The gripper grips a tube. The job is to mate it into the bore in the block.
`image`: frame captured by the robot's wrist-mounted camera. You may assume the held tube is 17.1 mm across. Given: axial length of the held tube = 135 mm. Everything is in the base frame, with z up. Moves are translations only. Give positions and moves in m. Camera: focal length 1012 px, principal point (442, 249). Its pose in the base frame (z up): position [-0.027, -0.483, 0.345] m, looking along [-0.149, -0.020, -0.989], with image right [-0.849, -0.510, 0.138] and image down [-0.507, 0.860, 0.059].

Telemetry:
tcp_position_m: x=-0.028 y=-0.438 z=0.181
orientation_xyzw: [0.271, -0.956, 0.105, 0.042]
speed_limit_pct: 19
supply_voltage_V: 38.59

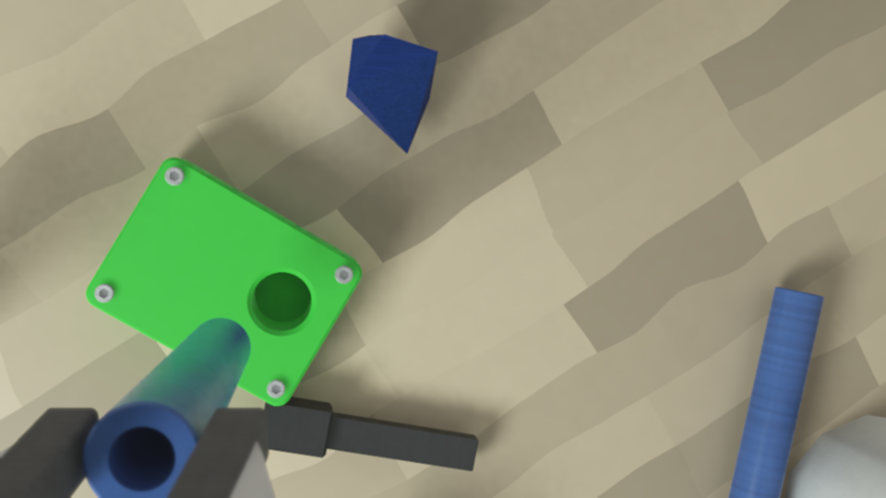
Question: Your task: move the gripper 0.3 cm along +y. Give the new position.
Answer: x=-0.028 y=-0.435 z=0.181
